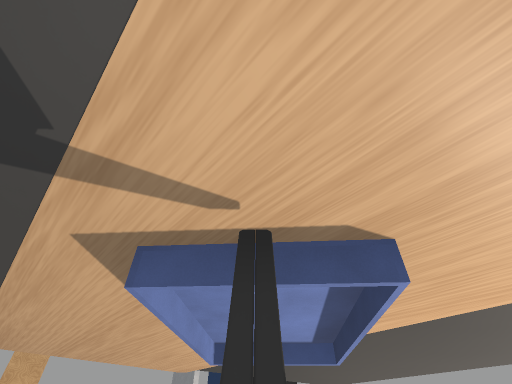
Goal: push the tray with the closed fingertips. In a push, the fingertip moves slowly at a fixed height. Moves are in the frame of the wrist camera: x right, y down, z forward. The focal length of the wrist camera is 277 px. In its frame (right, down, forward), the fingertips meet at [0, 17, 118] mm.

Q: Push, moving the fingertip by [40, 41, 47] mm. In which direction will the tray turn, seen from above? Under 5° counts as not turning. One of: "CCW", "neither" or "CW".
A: CW

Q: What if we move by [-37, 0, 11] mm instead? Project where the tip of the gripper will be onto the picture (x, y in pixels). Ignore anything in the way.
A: [175, 228]
